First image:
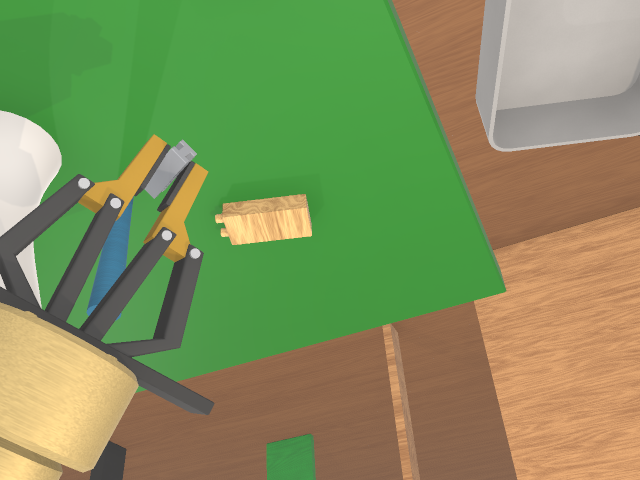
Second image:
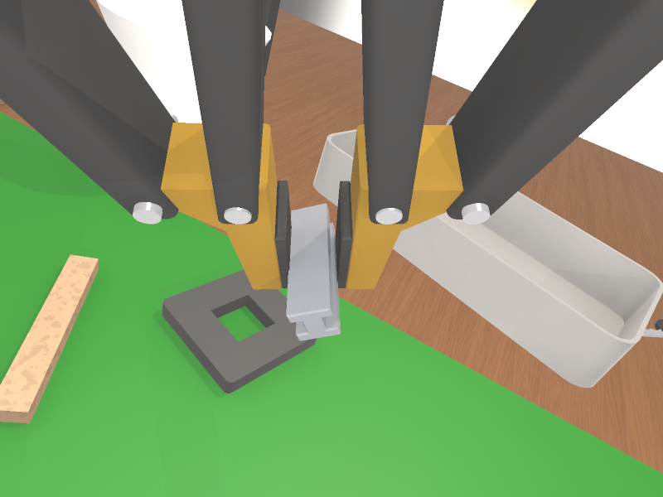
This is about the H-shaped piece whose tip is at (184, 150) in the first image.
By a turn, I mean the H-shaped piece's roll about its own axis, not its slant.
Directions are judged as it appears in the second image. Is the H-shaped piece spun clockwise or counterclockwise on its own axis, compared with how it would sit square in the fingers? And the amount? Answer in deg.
15° counterclockwise
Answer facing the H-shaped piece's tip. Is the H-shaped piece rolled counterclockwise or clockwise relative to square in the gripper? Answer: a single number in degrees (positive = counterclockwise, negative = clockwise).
-15
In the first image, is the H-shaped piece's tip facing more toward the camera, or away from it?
Toward
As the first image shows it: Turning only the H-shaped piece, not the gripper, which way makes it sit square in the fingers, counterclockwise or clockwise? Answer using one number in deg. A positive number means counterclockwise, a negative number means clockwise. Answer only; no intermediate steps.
15
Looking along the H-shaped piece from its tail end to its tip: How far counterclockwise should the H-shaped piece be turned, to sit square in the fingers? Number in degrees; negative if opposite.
-15
